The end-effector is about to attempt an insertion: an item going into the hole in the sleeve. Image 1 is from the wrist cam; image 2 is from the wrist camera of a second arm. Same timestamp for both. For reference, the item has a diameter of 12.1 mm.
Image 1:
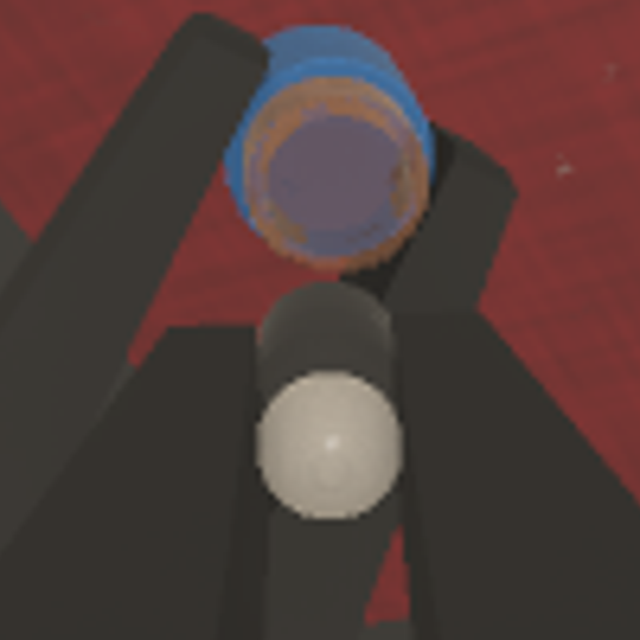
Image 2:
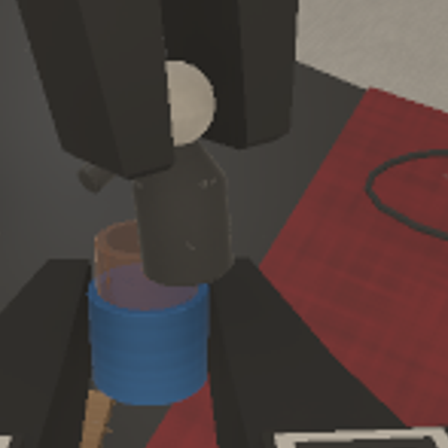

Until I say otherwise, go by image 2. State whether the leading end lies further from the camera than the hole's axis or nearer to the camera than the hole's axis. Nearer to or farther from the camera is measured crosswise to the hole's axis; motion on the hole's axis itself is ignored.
Nearer

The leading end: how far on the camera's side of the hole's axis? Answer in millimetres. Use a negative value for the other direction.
12.9

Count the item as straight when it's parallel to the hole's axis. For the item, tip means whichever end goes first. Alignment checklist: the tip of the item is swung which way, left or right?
right
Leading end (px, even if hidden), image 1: [327, 345]
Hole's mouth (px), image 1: [338, 187]
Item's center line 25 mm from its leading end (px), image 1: [330, 459]
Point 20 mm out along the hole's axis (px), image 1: [362, 265]
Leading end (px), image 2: [188, 268]
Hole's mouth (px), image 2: [146, 237]
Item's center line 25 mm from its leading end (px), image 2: [168, 84]
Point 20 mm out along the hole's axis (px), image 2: [142, 105]
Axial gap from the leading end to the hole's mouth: 0.6 mm
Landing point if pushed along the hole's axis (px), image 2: [188, 273]
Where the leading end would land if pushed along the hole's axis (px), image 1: [326, 342]

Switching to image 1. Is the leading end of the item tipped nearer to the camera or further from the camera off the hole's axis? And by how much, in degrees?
Further, 3.7°

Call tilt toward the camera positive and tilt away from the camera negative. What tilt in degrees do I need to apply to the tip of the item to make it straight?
+3.7°
